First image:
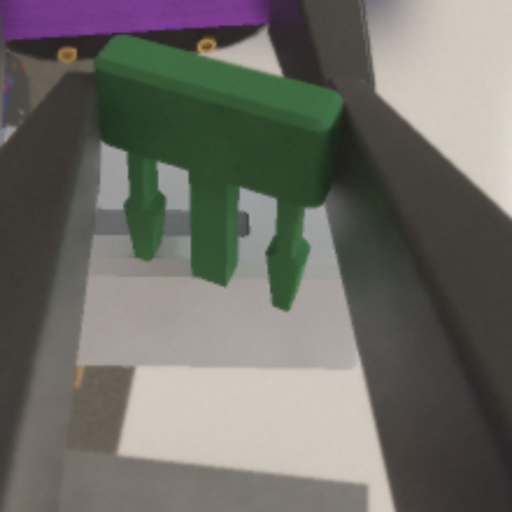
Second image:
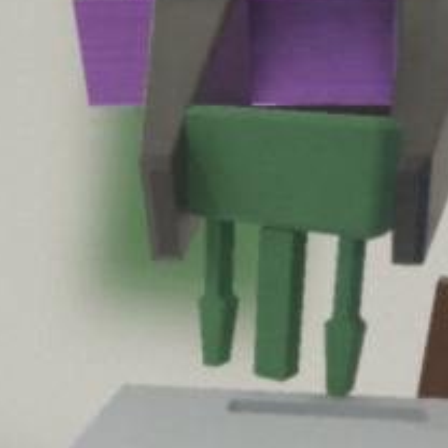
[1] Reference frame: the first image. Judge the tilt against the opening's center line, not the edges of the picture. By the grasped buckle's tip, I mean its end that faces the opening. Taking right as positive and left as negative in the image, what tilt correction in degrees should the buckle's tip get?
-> -2°
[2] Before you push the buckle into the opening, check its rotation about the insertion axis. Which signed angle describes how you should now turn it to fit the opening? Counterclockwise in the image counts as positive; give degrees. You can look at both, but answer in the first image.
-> +24°
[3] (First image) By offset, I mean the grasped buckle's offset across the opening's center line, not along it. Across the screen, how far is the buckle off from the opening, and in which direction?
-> 8 mm to the right
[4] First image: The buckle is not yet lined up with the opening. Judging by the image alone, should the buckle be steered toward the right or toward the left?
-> Toward the left
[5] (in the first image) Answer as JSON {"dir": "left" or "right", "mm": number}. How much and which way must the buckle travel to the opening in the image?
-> {"dir": "left", "mm": 8}
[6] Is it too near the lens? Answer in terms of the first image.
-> Yes
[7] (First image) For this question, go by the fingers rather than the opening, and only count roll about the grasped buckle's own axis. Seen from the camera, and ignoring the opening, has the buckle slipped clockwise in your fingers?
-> Yes
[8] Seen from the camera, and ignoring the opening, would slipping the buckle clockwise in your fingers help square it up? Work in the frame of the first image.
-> No
